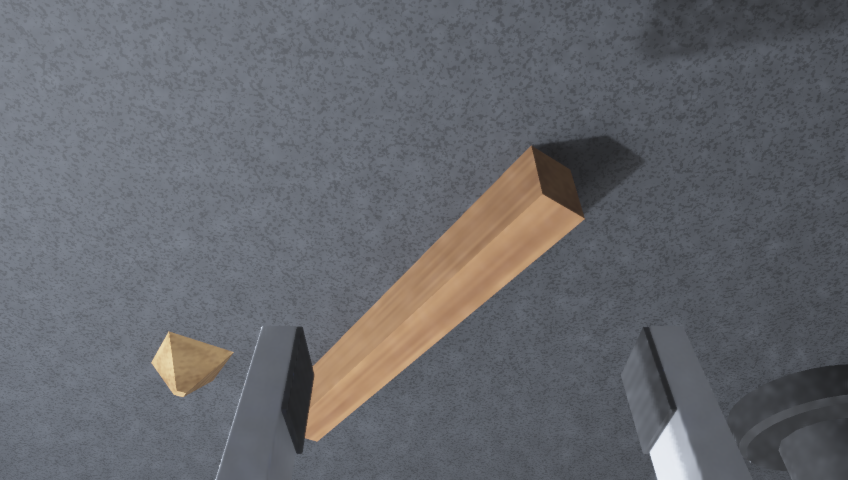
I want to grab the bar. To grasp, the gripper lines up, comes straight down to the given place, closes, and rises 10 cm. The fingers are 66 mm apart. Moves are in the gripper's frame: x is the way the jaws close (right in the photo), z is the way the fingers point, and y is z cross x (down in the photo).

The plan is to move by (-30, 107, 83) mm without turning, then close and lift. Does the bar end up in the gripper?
Yes

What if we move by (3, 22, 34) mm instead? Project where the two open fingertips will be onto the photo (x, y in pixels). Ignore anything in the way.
(350, 291) and (590, 291)

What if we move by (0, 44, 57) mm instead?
(352, 281) and (551, 281)

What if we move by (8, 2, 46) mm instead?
(364, 209) and (612, 209)
